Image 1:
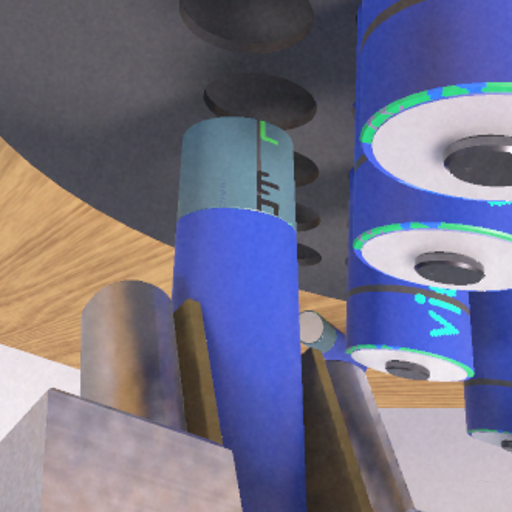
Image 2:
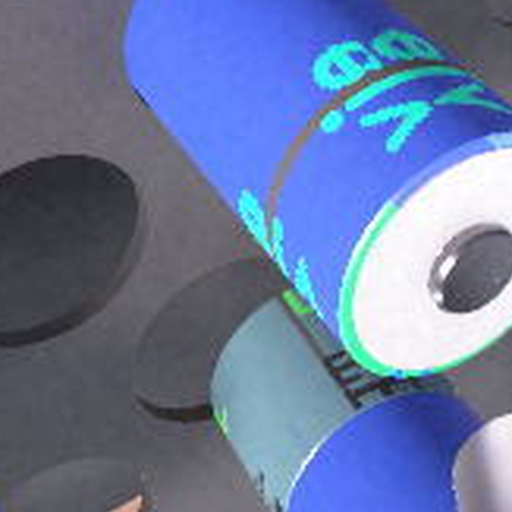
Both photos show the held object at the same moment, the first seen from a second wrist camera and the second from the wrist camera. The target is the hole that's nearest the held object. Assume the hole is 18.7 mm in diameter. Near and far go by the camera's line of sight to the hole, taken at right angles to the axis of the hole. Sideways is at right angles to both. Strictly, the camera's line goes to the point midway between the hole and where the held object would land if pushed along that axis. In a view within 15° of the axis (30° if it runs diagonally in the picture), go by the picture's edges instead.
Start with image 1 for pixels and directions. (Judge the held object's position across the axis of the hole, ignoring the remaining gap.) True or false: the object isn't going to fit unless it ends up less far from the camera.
True
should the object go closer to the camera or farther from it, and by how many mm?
closer to the camera, 4.2 mm
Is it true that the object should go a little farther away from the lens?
No
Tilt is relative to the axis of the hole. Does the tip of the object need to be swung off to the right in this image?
Yes.
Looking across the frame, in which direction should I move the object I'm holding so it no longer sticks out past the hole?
To the right.
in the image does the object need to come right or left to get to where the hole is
right
